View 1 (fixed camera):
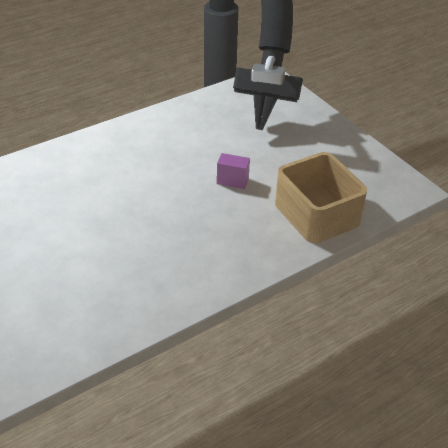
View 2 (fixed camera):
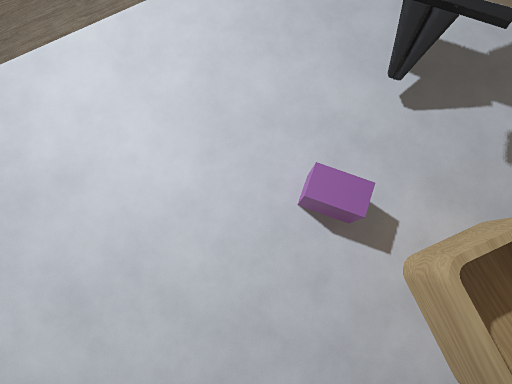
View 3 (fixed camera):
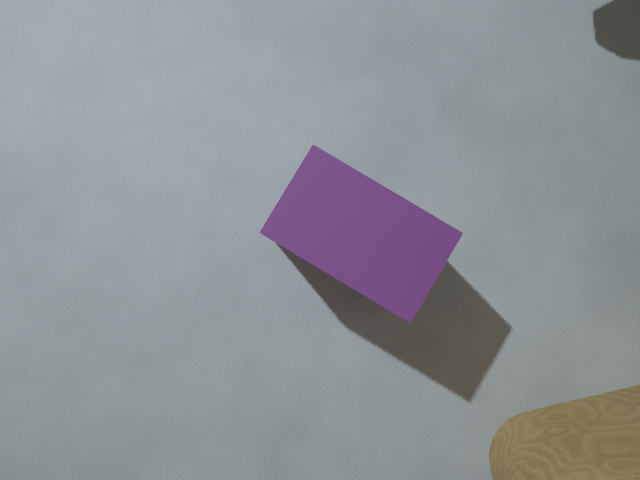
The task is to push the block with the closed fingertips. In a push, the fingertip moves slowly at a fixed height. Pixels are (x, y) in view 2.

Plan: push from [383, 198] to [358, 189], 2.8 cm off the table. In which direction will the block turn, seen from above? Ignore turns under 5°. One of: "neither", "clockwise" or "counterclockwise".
counterclockwise
